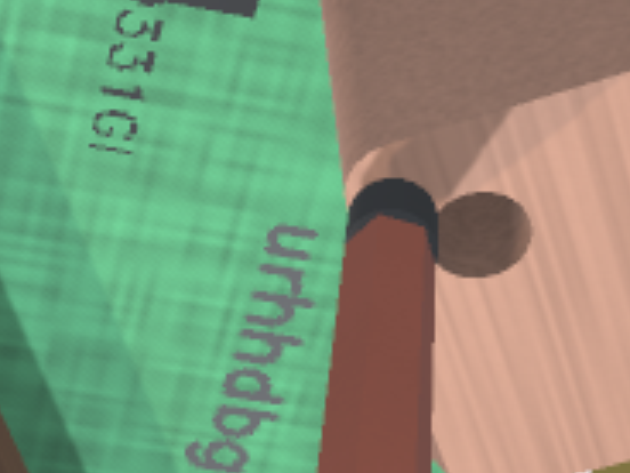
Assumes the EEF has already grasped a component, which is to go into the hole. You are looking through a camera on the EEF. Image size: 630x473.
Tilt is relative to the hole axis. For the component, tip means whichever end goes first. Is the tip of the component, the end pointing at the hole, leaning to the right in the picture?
Yes
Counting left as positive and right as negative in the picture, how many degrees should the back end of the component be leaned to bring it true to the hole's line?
-4.6°
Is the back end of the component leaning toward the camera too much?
Yes
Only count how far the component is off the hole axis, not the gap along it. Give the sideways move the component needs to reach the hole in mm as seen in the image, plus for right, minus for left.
+7.5 mm
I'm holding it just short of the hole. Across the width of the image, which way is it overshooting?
To the left.
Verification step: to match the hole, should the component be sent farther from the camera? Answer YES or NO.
YES
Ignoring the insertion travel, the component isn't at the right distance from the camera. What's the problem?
It's too close to the camera.
